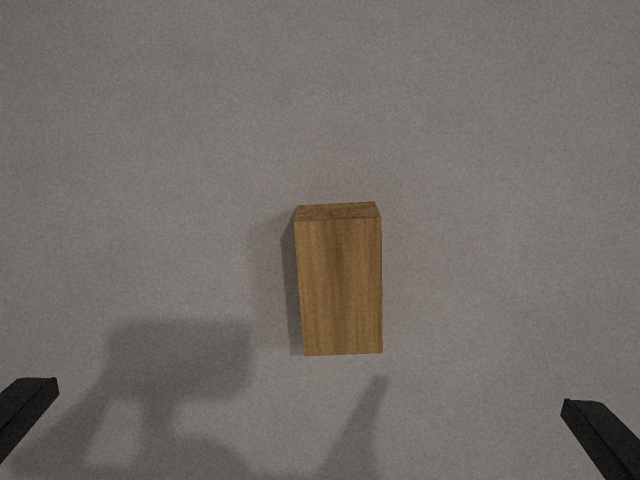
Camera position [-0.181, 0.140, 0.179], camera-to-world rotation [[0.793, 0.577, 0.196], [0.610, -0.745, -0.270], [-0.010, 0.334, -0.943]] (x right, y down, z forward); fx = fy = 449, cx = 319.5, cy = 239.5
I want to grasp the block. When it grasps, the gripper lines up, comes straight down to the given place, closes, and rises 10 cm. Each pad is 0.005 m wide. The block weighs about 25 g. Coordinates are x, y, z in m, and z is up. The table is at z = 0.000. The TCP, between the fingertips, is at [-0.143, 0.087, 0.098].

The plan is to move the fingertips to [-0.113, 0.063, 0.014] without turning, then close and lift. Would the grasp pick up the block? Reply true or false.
true

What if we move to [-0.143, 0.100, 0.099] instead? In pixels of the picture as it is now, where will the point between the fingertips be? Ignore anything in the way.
[347, 362]

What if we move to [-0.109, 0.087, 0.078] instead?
[412, 412]

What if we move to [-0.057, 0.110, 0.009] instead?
[510, 326]
